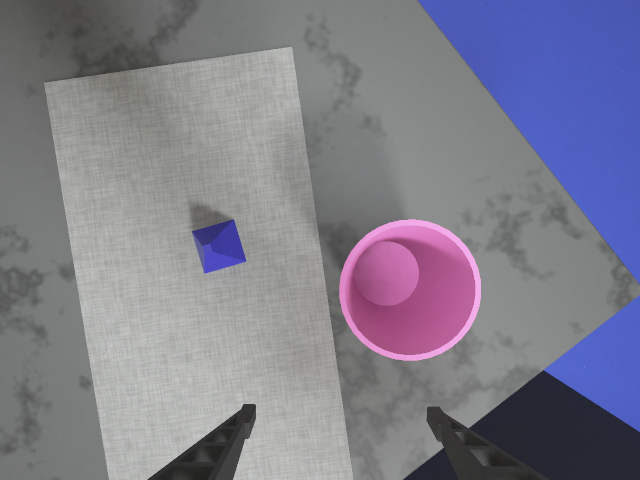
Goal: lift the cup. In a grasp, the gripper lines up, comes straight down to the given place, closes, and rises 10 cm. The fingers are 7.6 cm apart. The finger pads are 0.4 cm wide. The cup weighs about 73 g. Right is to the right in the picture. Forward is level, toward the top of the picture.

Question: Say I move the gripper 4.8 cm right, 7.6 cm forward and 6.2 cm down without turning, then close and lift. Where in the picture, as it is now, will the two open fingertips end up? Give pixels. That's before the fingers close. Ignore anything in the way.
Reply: (352, 237) and (479, 239)

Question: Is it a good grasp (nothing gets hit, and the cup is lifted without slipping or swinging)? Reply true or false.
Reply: false
